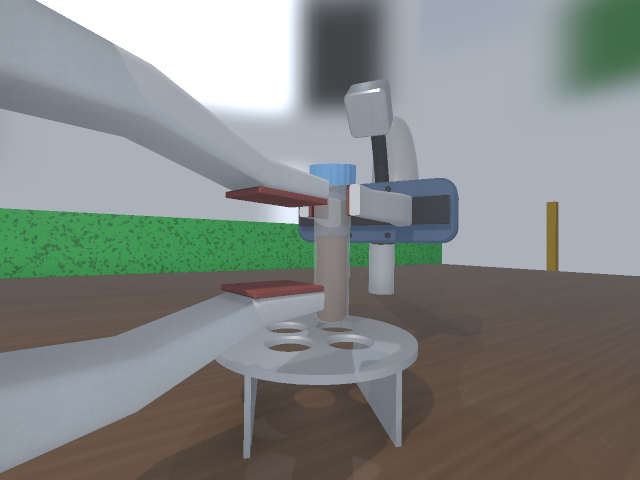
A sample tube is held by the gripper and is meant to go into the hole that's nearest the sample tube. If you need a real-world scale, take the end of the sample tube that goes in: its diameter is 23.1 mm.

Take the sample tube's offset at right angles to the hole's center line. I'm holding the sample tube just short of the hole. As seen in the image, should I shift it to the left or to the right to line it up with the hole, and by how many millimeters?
To the right, 3.9 mm

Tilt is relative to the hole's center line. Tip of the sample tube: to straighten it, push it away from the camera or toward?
Toward
